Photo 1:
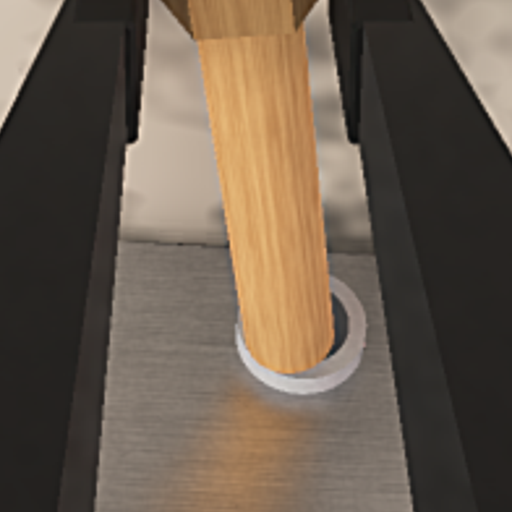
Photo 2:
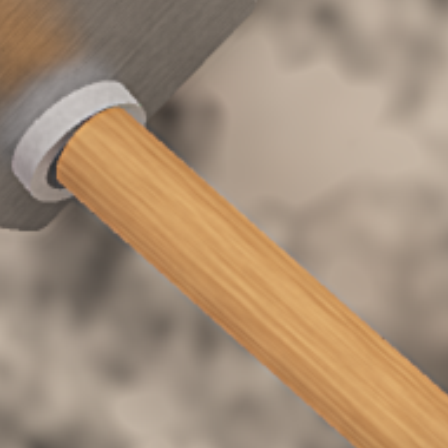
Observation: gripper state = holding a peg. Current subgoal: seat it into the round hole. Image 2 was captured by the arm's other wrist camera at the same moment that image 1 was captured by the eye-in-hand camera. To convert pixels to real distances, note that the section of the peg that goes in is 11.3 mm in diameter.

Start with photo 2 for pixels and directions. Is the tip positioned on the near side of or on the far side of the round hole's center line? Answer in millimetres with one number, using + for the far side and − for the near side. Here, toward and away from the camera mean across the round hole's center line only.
-2.9

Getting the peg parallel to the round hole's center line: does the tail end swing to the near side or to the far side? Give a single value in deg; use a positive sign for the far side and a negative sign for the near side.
1

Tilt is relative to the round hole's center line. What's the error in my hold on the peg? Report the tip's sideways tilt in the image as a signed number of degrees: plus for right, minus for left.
-8°

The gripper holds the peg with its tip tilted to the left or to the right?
The tip is tilted to the left.
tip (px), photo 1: (289, 334)
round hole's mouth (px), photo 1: (301, 321)
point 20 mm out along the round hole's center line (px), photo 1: (313, 228)
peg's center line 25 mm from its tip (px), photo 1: (273, 211)
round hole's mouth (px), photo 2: (89, 153)
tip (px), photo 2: (92, 146)
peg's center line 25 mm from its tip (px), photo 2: (250, 286)
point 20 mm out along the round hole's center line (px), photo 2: (196, 280)
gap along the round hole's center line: 0.9 mm
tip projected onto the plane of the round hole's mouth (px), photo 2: (88, 140)
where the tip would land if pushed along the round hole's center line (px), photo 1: (289, 338)
